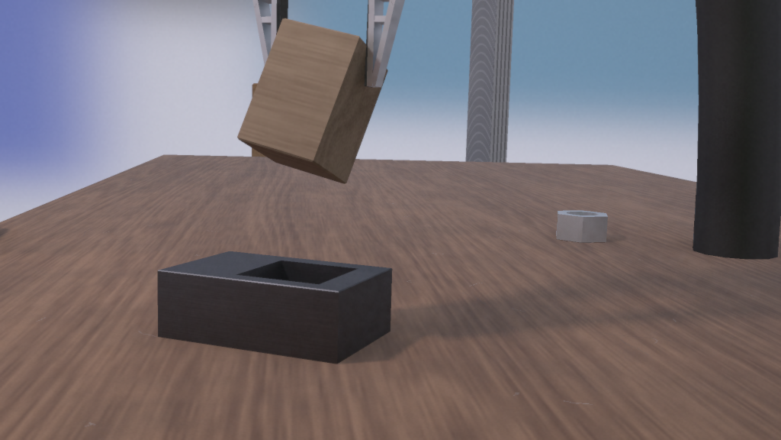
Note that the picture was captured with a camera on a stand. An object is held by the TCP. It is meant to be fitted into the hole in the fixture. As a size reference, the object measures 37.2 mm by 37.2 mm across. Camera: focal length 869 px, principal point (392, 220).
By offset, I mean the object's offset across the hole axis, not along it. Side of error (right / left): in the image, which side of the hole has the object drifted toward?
Left
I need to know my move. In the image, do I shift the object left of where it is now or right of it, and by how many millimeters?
Right of it, 3.3 mm
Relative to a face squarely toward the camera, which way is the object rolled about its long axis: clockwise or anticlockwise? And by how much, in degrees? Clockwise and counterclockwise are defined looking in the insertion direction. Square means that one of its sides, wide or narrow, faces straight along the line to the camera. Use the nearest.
Clockwise, 29°
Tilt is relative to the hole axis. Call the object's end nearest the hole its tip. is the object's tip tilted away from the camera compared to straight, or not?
no
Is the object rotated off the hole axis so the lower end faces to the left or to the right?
Left
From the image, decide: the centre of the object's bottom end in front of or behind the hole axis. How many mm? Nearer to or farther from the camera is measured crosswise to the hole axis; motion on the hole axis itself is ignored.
Hard to tell from this view: probably between 0.0 mm and 10.0 mm behind. A closer look or another angle would help.
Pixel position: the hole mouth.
(298, 271)
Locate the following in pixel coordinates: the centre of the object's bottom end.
(292, 162)
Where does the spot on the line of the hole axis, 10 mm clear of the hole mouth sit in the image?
(299, 248)
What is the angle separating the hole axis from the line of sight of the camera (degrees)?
79°
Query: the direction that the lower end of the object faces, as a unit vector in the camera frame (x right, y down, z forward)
[-0.34, 0.94, -0.10]
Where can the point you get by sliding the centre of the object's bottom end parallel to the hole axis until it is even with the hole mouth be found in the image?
(291, 269)
